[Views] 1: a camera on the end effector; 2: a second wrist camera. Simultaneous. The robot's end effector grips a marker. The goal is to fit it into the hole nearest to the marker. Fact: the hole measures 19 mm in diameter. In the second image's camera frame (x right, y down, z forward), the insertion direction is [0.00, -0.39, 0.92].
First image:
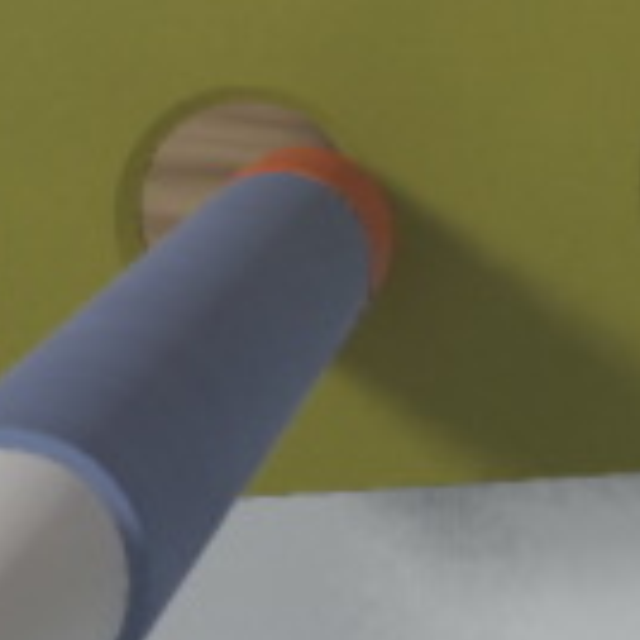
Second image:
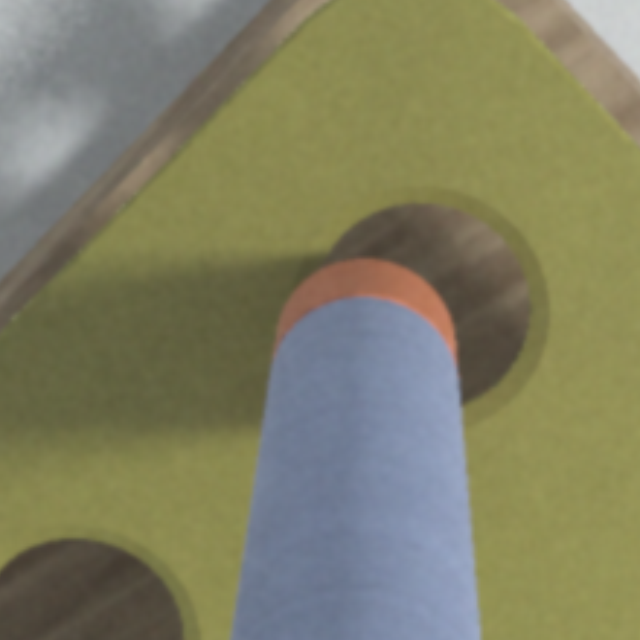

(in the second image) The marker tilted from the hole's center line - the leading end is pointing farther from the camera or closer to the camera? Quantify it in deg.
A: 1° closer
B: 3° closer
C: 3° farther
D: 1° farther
B
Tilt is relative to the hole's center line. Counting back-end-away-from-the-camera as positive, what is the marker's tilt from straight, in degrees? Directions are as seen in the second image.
3 degrees
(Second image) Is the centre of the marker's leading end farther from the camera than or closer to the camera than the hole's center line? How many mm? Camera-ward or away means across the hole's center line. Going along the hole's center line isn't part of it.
3 mm farther
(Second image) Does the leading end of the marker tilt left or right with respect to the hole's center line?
Left
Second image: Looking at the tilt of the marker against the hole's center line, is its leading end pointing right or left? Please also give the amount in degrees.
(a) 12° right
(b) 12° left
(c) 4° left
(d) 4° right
c
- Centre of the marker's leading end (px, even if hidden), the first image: [303, 236]
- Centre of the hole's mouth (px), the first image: [245, 216]
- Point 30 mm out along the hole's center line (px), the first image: [138, 354]
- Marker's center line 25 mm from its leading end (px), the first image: [228, 321]
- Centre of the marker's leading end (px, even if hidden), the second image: [365, 340]
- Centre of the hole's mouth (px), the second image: [421, 313]
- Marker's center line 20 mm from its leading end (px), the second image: [362, 430]
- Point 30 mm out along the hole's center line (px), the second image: [404, 428]
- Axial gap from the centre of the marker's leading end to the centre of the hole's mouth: 1 mm
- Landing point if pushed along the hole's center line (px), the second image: [366, 338]
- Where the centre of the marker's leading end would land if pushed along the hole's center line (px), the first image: [305, 233]
